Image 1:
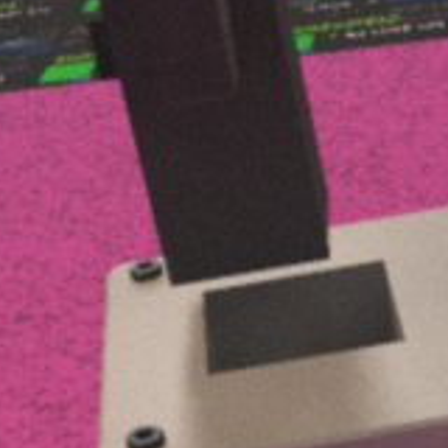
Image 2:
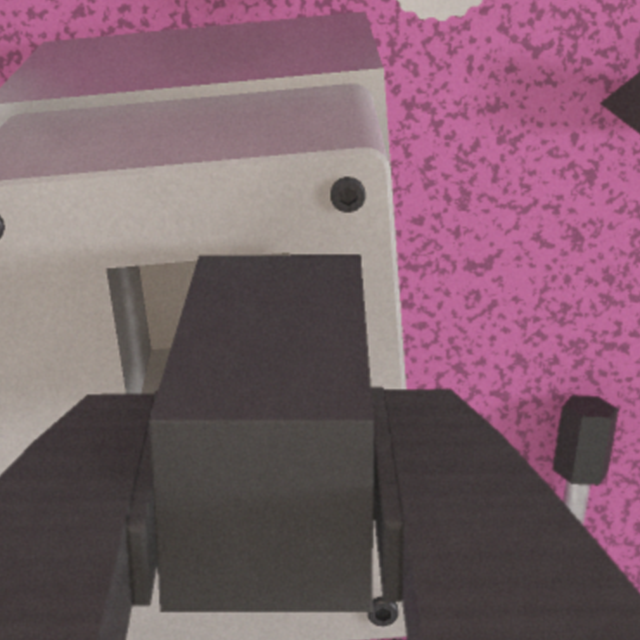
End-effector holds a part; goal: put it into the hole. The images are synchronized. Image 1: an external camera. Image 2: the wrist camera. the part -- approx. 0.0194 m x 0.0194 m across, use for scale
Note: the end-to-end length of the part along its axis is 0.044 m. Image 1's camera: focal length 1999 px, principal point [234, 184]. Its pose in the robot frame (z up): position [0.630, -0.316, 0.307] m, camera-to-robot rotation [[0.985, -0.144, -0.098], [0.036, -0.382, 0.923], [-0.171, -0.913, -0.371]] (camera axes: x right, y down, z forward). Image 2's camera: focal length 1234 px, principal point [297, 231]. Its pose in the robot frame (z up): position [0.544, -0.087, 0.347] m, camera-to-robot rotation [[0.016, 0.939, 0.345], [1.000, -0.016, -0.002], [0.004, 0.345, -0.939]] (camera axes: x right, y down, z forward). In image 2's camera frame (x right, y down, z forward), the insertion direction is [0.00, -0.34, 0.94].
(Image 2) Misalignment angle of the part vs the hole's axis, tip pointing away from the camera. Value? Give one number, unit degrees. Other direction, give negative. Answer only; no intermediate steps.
+1.9
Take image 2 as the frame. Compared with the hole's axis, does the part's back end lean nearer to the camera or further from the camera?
Nearer
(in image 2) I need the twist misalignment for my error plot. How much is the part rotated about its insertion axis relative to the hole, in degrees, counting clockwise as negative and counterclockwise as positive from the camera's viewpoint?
-4.5°
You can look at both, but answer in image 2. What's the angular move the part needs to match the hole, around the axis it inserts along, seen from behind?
4.5 degrees counterclockwise
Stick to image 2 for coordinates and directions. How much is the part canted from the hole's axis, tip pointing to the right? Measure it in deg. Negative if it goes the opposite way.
+1.7
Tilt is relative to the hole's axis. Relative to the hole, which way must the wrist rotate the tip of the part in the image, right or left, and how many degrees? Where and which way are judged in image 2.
Left, 1.7 degrees
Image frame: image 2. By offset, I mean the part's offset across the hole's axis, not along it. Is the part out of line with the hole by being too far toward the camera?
Yes
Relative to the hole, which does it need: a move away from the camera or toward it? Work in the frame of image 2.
away
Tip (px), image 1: [252, 239]
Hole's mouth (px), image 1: [299, 315]
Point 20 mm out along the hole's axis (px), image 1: [272, 162]
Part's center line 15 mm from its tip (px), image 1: [226, 129]
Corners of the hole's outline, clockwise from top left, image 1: [202, 291], [383, 259], [405, 341], [207, 375]
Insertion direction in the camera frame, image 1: [0.17, 0.91, 0.37]
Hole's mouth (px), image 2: [208, 343]
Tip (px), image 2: [281, 329]
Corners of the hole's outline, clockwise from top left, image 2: [105, 268], [289, 252], [306, 415], [131, 430]
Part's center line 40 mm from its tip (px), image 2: [265, 497]
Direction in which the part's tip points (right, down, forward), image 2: [0.02, -0.31, 0.95]
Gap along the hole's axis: 7 mm
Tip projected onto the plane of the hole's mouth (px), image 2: [281, 307]
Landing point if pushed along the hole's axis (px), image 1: [261, 286]
